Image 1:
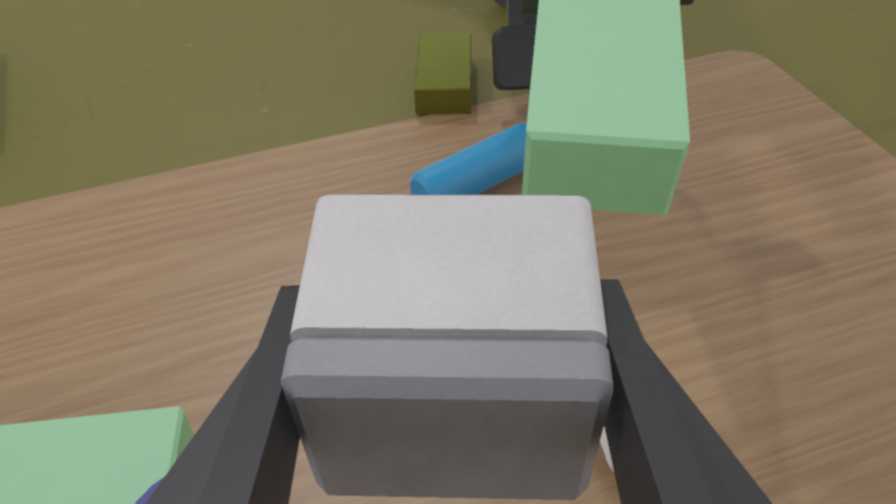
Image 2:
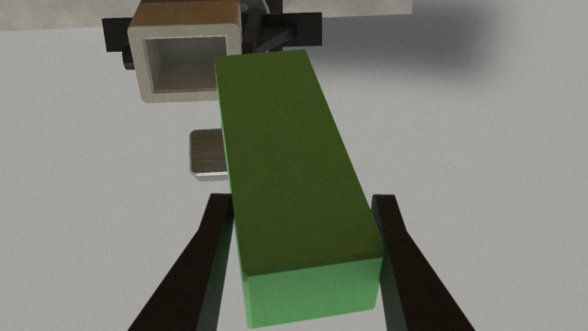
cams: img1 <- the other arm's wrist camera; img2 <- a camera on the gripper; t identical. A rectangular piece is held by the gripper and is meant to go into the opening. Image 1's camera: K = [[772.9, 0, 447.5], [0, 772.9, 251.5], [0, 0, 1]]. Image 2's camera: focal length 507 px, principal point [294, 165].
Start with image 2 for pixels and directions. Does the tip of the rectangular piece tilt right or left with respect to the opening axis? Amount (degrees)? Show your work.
Tip at [260, 79]
50 mm back along its center line: [285, 178]
If it were straight, that would be at [266, 167]
The difference has a component of 20.8 px right
At about 3.75 px/mm, that's 20.8 / 3.75 = 5.5 mm
Its rear end leans asin(5.5 / 50) = 6° that way, so its tip points left
Answer: Left, 6°

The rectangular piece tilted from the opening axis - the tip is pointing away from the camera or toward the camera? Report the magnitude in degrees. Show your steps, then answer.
If it were straight, the rectangular piece would be seen about 27° from end-on
It's seen about 32° from end-on
Its rear end leans 32 - 27 = 5° away from the camera, so its tip points toward the camera
Answer: Toward, 5°

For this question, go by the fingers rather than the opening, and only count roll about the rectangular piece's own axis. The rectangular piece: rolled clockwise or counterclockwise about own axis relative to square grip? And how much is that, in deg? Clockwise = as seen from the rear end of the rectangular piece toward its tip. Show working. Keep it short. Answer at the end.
Across its tip, its midline runs from [219, 82] to [300, 75]
Square in the fingers, that would run from [219, 83] to [300, 75]
So it's rolled about 1° clockwise
Answer: Clockwise, 1°

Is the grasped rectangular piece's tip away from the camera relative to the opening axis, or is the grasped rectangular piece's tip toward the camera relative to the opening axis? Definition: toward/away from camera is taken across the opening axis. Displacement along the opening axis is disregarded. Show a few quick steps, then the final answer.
Image 2: tip at [260, 79], opening at [188, 65]
Image 1: tip at [599, 178], opening at [454, 264]
Let g be the gap along the axis, d the offset away from image 2's camera, and s the offset to the right in image 2
s ≈ 26.2 mm
In image 2 it looks -0.7 mm out along the axis: 0.44 g + 0.89 d - 0.13 s = -0.7
In image 1 it looks 17.7 mm out along the axis: 0.76 g + 0.63 d + 0.12 s = 17.7
Solving: g = 28.2 mm, d = -10.9 mm
Answer: Toward
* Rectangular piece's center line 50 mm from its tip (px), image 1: [603, 18]
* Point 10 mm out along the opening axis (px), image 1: [456, 220]
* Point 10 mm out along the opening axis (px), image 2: [186, 76]
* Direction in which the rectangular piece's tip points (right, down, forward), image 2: [-0.18, -0.65, 0.73]
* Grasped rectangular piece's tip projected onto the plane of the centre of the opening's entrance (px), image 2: [258, 45]
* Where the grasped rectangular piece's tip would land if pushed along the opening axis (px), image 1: [615, 292]

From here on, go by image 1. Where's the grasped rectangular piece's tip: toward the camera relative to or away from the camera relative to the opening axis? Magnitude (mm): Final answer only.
Away, 9.7 mm

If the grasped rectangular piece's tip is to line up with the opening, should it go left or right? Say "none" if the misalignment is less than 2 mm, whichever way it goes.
Left

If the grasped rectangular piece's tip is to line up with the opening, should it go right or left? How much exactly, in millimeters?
Left, 26.7 mm
